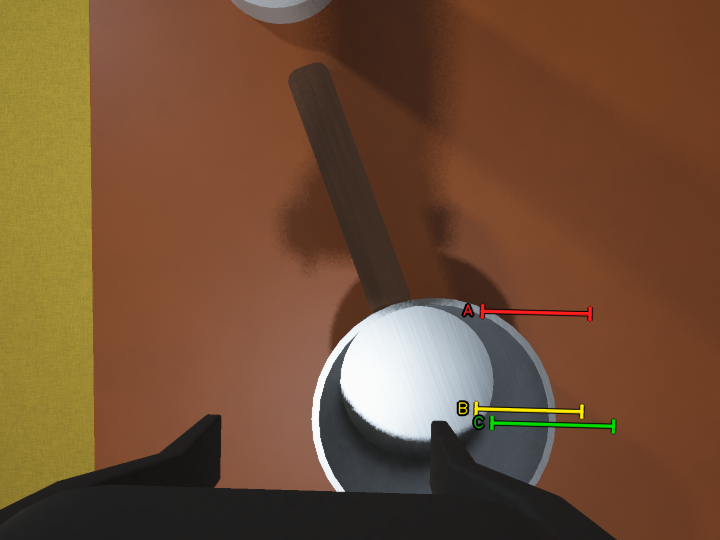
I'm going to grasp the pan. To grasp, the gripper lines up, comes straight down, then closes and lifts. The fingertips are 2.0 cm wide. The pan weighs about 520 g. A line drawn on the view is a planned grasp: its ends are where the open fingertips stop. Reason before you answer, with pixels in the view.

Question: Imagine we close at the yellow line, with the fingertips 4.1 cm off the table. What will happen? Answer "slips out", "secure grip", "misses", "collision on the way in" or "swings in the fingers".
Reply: Open fingertips: (476, 408) and (581, 411)
Way in: clear.
The fingers overlap it by 2.8 cm from their tips.
Width at the pads: 0.7 cm
Once gripped, the pads press on it about 15° from head-on.
Weight: about 520 g
Center of mass: (417, 380), 6.3 cm horizontally from the middle of where it's gripped
The pads can hold that.
Answer: secure grip
